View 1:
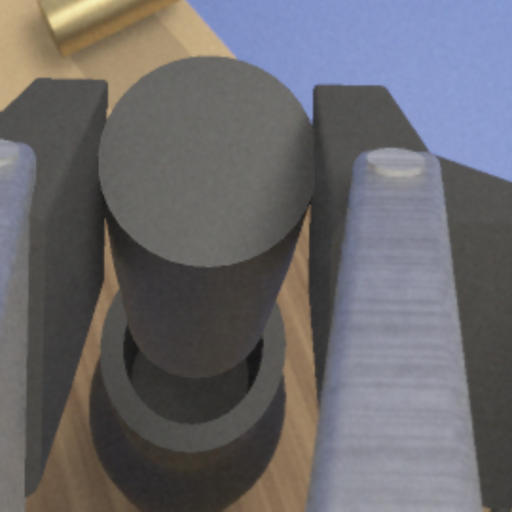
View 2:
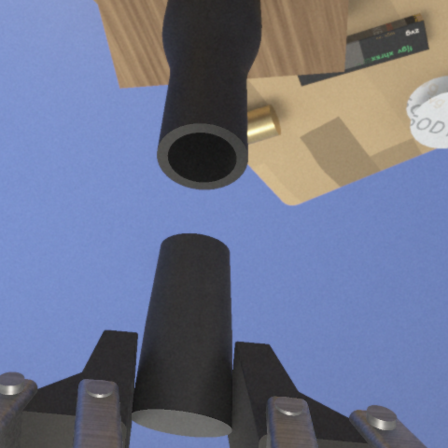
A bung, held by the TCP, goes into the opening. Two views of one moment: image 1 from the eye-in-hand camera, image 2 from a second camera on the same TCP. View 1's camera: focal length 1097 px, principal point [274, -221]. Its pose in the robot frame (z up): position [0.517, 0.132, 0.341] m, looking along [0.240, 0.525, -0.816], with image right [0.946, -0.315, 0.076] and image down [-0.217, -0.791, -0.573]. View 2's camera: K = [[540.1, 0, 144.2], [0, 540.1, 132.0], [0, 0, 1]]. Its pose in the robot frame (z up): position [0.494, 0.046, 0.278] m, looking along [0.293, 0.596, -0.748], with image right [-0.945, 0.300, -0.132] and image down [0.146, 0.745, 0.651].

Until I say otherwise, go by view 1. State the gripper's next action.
Tilt the bung's rear end 9° toward the bottom of the picture, pivoting on its tip. Then push it straight in.
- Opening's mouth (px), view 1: [193, 343]
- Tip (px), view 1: [197, 299]
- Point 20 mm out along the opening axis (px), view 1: [195, 321]
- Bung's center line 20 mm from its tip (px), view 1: [202, 236]
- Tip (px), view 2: [194, 250]
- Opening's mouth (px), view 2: [201, 158]
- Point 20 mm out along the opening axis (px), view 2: [198, 207]
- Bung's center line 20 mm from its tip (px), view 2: [188, 327]
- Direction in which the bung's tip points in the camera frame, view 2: [0.13, -0.76, 0.64]
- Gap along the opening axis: 35 mm
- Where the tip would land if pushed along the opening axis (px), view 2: [201, 159]
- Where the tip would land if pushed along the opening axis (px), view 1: [193, 341]
